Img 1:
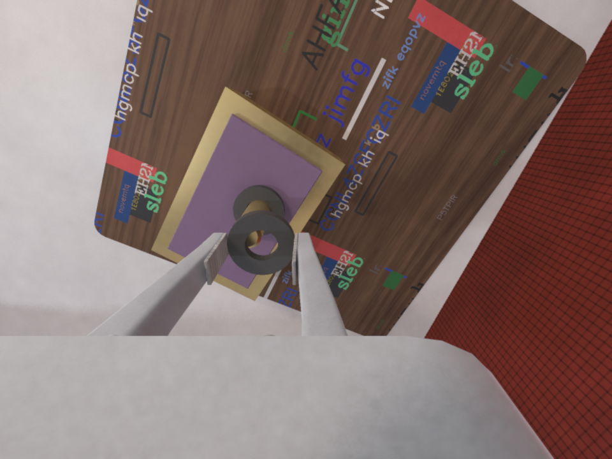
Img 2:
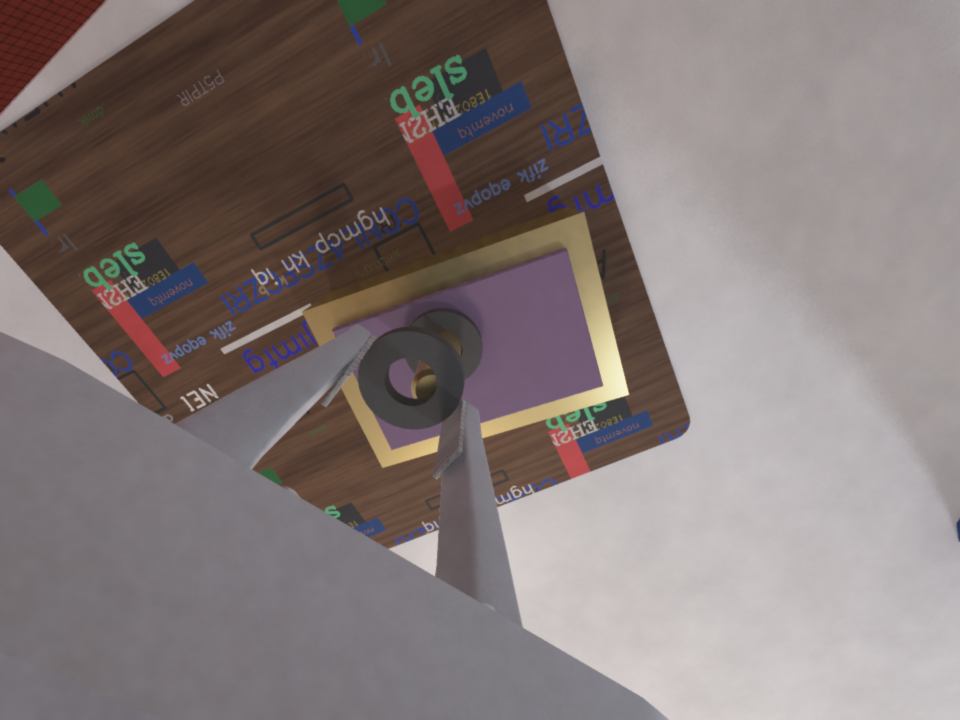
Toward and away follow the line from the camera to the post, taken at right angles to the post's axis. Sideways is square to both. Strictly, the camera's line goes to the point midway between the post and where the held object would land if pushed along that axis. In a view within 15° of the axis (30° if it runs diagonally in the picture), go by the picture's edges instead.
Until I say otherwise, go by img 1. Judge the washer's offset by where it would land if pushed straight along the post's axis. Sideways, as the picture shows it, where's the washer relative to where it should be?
Too far right
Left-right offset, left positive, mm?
-9.6 mm
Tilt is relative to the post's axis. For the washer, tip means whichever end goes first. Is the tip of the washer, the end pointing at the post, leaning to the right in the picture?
No
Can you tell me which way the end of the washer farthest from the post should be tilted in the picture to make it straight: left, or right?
Left
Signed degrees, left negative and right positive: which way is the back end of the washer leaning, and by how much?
+2.6°
